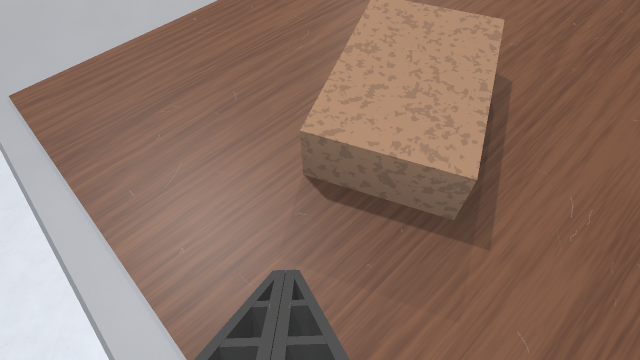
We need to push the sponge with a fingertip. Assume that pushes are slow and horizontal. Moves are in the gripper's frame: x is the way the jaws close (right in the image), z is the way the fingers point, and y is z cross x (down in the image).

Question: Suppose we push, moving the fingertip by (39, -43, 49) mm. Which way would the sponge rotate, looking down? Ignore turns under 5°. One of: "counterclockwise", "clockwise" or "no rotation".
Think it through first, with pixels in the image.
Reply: The push goes from (286, 282) to (384, 125).
In the image, it goes mostly up.
The center of mass is at (408, 93). Projected to the push's height, it's at (409, 89).
The push's line passes through the center of mass.
Pushing up, through the center of mass, slides it with almost no turn.
Answer: no rotation

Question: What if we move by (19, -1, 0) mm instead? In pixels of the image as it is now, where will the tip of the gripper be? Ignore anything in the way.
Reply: (346, 278)
